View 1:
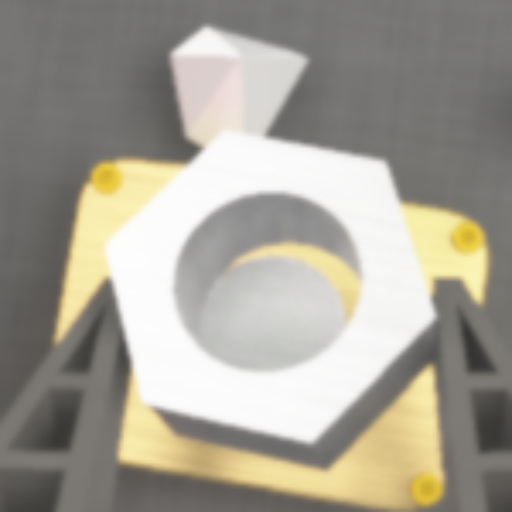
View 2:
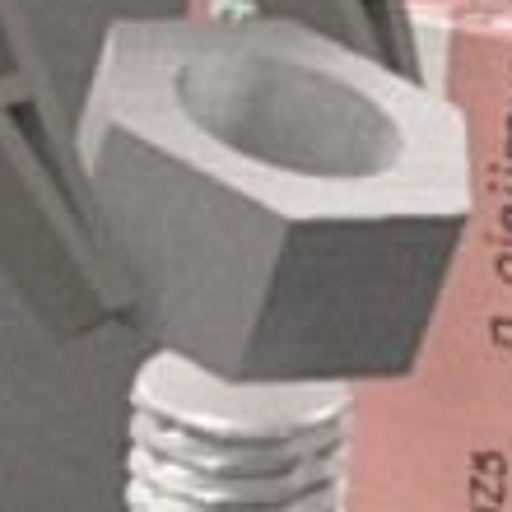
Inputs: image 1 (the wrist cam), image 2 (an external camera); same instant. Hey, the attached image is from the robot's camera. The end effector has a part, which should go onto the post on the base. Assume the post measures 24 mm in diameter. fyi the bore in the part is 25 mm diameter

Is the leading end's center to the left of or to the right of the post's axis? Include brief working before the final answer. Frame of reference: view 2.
Leading end at [232, 282], post at [243, 380]
Gap along the axis ≈ 12.0 mm
Pushed straight on, it lands at [226, 386]
Its miss has a component of 16.8 px left
Scale that way ≈ 9.36 px/mm
Offset = 16.8 / 9.36 = 1.8 mm
Final answer: left
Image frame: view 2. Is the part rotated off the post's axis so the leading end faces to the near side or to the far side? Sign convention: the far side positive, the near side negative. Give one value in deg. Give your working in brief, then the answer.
If it were straight, the part would be seen about 67° from end-on
It's seen about 62° from end-on
Its rear end leans 67 - 62 = 5° to the near side, so its leading end points to the far side
Final answer: +5
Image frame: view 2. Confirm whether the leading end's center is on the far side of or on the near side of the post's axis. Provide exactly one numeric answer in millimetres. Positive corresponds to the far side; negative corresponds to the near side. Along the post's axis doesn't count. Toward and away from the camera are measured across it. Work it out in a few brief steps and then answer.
Leading end at [232, 282], post at [243, 380]
Gap along the axis ≈ 12.0 mm
Pushed straight on, it lands at [226, 386]
Its miss has a component of 7.4 px to the near side
Scale that way ≈ 3.76 px/mm
Offset = 7.4 / 3.76 = 2.0 mm
Final answer: -2.0
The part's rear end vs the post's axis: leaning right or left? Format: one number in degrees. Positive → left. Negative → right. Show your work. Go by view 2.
Leading end at [232, 282]
20 mm back along its center line: [288, 118]
If it were straight, that would be at [242, 103]
The difference has a component of 46.4 px right
At about 9.65 px/mm, that's 46.4 / 9.65 = 4.8 mm
Its rear end leans asin(4.8 / 20) = 14° that way, so its leading end points left
Final answer: -14
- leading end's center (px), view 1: [285, 326]
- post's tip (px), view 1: [270, 330]
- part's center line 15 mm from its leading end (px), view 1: [271, 293]
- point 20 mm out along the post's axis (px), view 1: [264, 323]
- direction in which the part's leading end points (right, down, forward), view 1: [0.09, 0.30, 0.95]
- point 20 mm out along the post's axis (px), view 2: [254, 205]
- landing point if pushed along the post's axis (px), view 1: [288, 330]
